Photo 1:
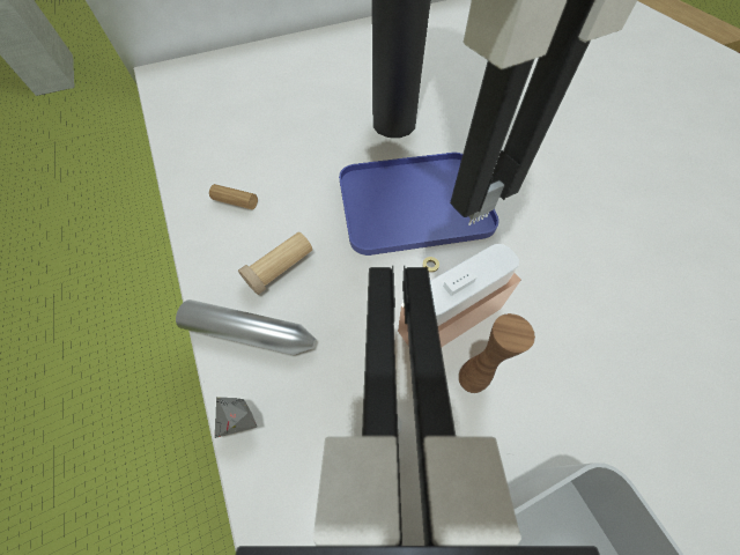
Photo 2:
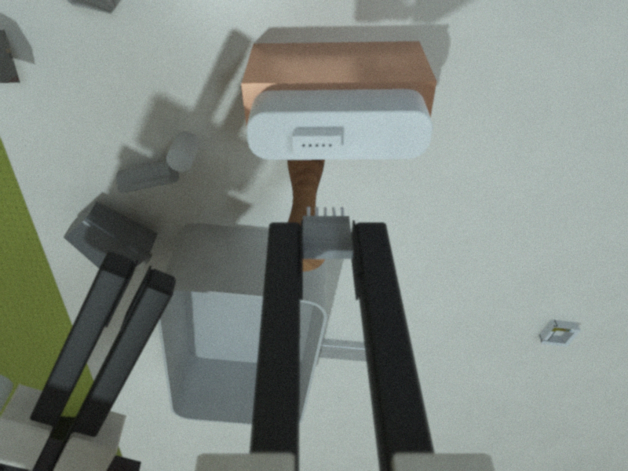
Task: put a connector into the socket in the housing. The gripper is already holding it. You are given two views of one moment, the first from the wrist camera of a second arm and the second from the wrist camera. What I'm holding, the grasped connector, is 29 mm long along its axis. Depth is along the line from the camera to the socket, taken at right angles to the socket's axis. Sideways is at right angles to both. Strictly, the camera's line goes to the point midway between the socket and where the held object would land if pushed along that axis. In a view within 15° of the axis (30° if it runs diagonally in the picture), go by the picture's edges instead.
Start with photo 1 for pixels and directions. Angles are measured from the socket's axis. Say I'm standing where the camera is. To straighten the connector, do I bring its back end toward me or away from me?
Toward
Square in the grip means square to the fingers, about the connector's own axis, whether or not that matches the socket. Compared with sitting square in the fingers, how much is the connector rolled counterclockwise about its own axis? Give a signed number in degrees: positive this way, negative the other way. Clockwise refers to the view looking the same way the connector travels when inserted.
0
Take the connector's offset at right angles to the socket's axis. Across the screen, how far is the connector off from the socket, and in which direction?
3.9 mm to the left
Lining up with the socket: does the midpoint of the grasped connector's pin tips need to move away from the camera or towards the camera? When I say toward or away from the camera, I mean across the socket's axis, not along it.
Towards
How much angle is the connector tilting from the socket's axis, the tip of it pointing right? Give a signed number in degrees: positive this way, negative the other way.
0
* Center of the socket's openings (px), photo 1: (460,279)
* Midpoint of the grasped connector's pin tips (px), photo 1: (477,220)
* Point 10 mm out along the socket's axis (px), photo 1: (463,272)
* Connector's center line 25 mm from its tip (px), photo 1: (488,192)
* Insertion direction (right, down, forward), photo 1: [-0.01, 0.52, 0.85]
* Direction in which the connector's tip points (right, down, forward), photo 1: [-0.02, 0.55, 0.84]
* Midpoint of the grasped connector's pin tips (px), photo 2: (325,207)
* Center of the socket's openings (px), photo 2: (316,145)
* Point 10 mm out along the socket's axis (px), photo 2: (316,155)
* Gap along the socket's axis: 61.6 mm
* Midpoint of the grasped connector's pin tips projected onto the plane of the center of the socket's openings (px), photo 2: (324,133)
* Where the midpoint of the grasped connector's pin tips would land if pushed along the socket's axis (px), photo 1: (458,270)
